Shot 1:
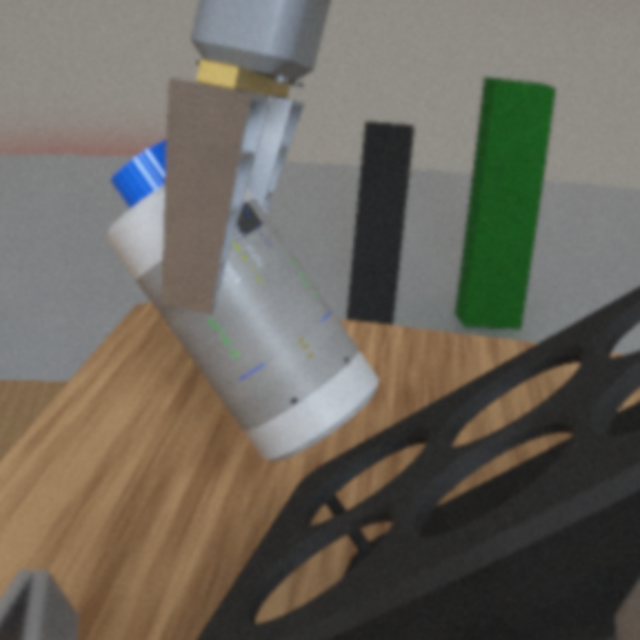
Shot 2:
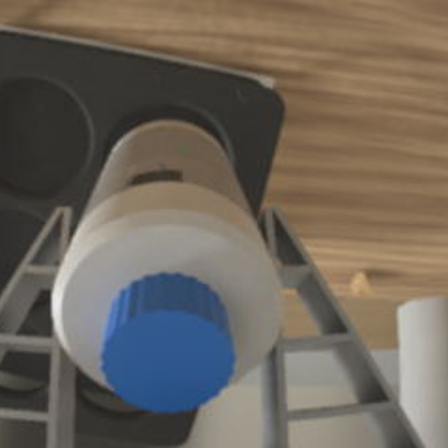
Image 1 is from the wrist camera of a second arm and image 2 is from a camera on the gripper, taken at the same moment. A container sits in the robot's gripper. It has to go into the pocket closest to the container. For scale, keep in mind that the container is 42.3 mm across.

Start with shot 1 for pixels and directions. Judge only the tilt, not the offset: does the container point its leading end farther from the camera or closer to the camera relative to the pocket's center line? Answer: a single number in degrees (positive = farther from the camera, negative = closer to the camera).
0
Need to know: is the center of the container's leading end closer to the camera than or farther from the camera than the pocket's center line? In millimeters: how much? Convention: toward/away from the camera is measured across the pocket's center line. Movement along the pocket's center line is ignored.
farther, 0.1 mm
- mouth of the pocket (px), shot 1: [361, 475]
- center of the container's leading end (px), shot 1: [323, 423]
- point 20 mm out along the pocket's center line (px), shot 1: [324, 422]
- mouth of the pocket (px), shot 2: [167, 166]
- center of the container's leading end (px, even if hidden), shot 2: [167, 181]
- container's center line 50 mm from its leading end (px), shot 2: [167, 244]
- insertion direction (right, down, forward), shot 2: [0.00, -0.24, 0.97]
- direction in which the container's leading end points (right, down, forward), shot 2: [0.00, -0.24, 0.97]
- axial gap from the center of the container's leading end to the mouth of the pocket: 20.0 mm
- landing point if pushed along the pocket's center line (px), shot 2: [167, 165]
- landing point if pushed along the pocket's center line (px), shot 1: [360, 476]
